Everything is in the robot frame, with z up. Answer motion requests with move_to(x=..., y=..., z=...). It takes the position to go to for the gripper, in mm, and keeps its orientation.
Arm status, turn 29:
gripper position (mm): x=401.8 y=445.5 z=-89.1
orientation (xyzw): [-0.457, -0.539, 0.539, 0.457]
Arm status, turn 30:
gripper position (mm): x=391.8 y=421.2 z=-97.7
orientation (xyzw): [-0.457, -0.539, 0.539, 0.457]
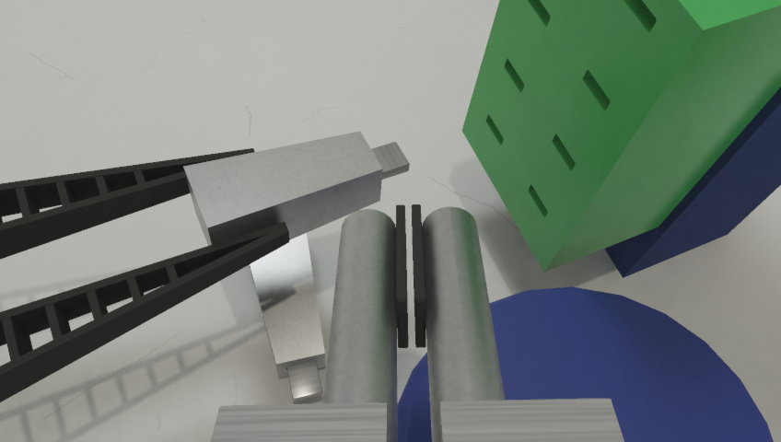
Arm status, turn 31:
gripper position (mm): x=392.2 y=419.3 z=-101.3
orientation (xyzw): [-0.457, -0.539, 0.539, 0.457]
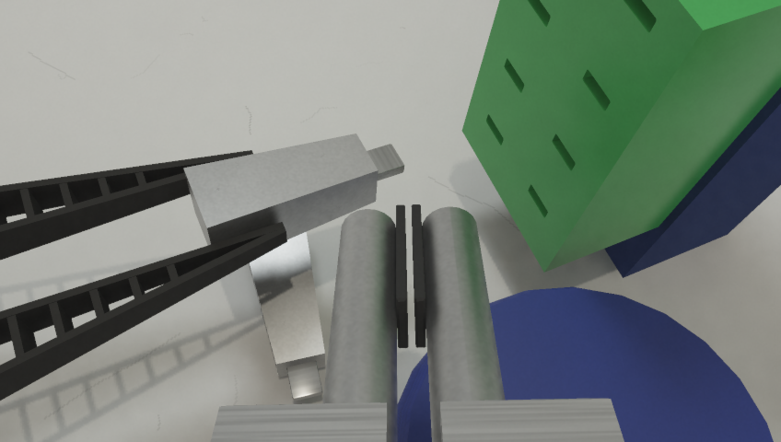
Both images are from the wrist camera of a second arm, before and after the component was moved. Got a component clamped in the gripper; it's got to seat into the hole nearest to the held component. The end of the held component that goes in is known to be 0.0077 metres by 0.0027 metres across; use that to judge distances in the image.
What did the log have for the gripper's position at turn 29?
x=401.8 y=445.5 z=-89.1
